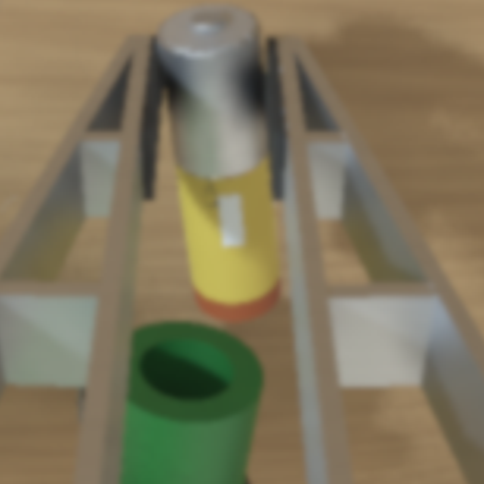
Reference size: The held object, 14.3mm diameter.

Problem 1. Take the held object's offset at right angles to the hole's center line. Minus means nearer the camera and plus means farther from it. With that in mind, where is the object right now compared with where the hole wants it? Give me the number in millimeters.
-1.4 mm

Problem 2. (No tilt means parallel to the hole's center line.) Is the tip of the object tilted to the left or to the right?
The tip is tilted to the right.

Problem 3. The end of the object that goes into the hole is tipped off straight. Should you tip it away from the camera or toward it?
toward

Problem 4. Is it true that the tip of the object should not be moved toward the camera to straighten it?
No

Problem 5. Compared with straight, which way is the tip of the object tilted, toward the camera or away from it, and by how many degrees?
Away from the camera, 8°

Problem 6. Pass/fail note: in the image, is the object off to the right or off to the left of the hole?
Off to the right
